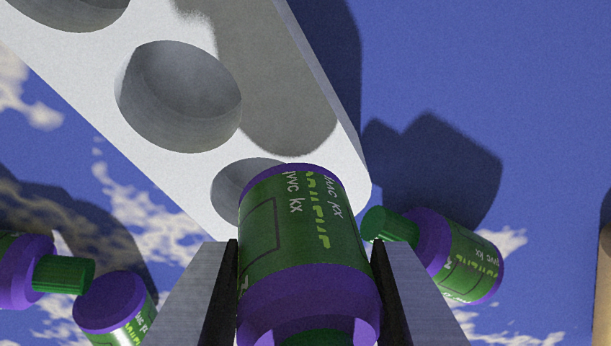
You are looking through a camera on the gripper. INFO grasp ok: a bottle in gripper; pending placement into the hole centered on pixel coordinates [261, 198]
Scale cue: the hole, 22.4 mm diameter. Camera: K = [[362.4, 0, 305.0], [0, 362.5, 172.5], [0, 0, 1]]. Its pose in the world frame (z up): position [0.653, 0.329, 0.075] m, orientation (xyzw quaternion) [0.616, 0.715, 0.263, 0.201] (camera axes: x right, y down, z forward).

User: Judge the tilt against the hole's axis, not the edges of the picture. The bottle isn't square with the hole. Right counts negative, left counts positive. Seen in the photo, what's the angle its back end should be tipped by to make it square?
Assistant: 5°

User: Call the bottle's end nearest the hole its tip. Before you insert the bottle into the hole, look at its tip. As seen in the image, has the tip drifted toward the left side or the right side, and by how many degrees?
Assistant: The left side, 5 degrees

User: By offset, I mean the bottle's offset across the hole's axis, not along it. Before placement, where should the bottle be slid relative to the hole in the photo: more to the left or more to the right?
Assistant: It should be slid more to the left.

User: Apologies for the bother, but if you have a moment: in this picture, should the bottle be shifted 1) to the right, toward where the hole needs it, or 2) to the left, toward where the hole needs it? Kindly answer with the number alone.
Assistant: 2

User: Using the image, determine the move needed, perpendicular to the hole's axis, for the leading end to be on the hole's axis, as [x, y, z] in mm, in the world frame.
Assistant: [7.8, -5.8, 0.0]

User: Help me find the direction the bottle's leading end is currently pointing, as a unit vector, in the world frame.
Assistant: [0.01, -0.09, -1.00]

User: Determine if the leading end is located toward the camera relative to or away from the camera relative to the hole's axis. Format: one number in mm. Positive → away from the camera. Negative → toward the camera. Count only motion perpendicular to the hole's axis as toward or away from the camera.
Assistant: -7.3

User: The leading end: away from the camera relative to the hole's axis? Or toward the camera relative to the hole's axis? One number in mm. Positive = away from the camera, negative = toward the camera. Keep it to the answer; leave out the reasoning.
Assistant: -7.3
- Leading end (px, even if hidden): (292, 198)
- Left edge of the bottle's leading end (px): (249, 199)
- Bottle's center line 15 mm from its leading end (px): (301, 260)
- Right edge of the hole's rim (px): (311, 199)
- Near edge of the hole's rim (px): (261, 157)
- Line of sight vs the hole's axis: 43 deg
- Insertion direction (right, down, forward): [-0.04, -0.62, 0.78]
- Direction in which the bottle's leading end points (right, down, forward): [-0.13, -0.62, 0.77]
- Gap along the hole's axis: 7.7 mm
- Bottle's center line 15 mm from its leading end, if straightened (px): (293, 261)
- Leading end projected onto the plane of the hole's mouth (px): (292, 173)
